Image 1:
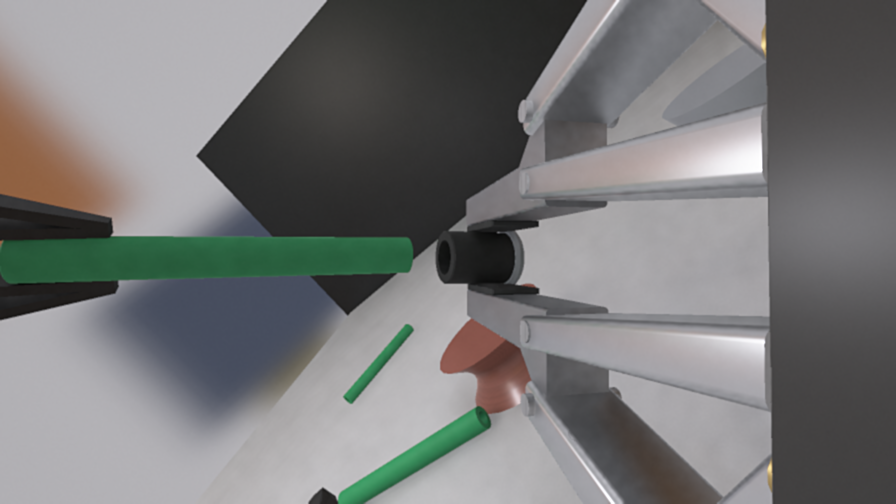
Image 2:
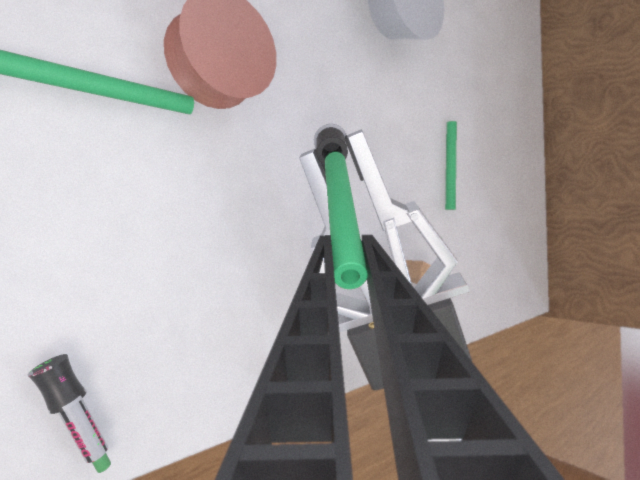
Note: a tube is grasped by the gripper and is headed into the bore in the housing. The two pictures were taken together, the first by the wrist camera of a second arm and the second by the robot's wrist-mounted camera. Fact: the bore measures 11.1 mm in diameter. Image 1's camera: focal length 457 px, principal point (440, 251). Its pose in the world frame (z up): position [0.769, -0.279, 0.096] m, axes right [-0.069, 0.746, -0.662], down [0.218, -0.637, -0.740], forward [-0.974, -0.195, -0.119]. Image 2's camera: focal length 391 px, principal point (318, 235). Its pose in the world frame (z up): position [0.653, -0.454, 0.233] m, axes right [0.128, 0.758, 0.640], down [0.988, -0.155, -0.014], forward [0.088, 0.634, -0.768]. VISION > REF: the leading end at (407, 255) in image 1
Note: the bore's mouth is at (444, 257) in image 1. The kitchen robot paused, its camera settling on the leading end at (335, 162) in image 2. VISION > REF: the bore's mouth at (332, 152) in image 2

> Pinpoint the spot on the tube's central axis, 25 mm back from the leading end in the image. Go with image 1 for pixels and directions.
(323, 256)
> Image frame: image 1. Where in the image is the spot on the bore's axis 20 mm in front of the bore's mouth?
(382, 256)
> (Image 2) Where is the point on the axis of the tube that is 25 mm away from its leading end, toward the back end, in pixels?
(338, 182)
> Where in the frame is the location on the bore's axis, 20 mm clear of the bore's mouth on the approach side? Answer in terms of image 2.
(333, 164)
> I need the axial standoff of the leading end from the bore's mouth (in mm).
13
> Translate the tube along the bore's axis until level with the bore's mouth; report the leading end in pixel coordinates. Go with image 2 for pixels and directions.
(334, 154)
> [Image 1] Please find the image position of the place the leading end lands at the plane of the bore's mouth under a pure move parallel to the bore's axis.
(445, 255)
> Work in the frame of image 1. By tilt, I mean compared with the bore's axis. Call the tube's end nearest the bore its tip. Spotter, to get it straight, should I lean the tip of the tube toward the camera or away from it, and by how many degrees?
Toward the camera, 3°
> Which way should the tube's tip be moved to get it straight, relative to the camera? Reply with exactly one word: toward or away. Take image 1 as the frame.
toward
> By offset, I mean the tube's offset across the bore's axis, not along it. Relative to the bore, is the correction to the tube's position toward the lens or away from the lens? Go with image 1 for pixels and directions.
Away from the lens
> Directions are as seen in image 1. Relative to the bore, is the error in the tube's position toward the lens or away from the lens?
Toward the lens
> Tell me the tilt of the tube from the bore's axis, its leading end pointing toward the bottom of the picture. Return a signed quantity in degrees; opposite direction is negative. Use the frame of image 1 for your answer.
-1
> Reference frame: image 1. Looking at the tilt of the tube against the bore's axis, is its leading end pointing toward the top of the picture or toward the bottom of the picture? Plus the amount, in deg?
1° up
